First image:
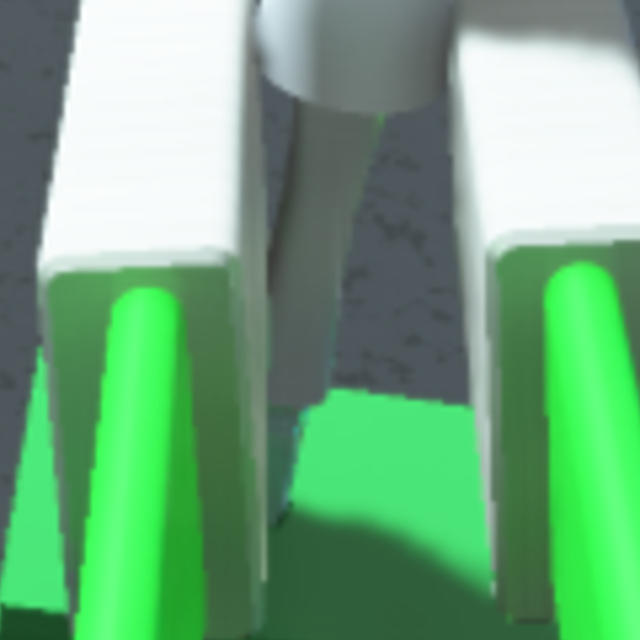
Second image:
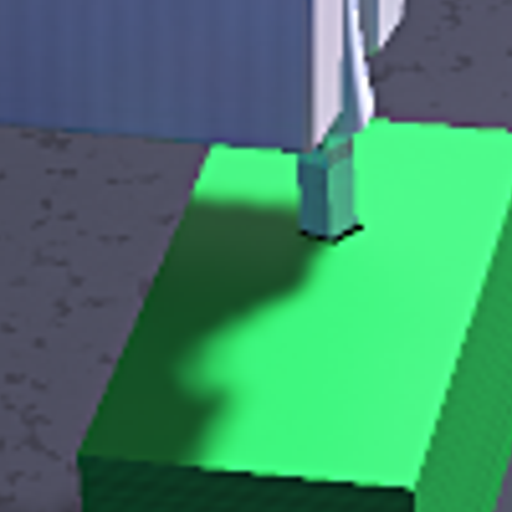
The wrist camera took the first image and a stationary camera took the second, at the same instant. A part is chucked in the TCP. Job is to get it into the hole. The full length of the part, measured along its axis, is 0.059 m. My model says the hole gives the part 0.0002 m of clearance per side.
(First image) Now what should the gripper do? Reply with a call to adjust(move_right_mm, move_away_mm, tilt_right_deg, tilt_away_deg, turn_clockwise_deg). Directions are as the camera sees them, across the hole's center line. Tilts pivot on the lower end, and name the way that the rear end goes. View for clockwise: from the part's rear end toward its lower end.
adjust(0.0, 0.2, 0, 0, 0)
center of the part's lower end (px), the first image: (254, 504)
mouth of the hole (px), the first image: (255, 504)
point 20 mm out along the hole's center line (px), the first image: (319, 192)
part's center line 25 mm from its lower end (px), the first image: (337, 109)
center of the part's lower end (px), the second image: (328, 222)
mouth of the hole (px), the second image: (330, 225)
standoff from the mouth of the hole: 0 mm
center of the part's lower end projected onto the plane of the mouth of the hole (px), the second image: (328, 224)
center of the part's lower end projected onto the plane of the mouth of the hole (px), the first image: (254, 506)

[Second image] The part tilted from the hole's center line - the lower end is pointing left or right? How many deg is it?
0 deg
